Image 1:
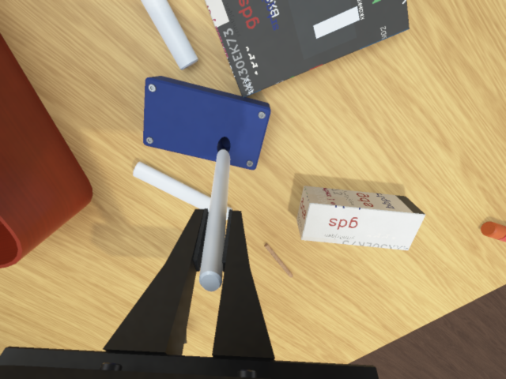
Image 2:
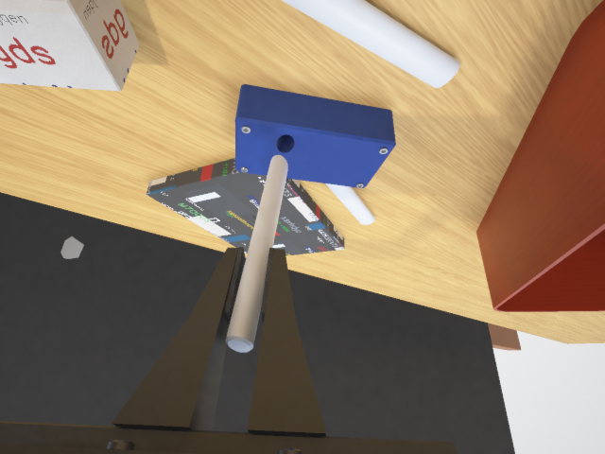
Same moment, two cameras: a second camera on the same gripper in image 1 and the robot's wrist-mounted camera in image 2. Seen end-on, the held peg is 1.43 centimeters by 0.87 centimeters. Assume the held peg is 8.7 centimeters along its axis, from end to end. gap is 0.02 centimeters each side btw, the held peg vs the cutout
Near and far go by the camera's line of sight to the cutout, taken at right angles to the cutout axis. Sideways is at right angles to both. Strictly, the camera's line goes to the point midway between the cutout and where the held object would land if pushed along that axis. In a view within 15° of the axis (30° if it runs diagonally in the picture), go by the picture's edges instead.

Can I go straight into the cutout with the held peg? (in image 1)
Not yet. Swing the held peg's back end 9° left and 11° to the near side, pivoting on its tip. Roll it 11° clockwise, as seen from its back end. Shift the held peg 2.8 mm left and 1.9 mm to the near side. Then guide it straight in.
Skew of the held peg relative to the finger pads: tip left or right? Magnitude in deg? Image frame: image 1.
left, 4°
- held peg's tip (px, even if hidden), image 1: x=223, y=158
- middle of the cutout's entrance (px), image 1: x=223, y=146
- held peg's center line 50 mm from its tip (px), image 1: x=217, y=214
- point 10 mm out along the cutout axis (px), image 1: x=221, y=151
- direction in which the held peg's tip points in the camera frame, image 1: [-0.03, -0.65, 0.76]
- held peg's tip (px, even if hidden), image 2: x=279, y=165
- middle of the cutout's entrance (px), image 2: x=285, y=144
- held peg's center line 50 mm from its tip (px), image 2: x=260, y=250
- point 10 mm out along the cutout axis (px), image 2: x=284, y=159
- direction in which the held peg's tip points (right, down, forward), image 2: [0.11, -0.78, 0.62]
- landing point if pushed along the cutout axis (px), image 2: x=281, y=140
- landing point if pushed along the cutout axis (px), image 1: x=226, y=150
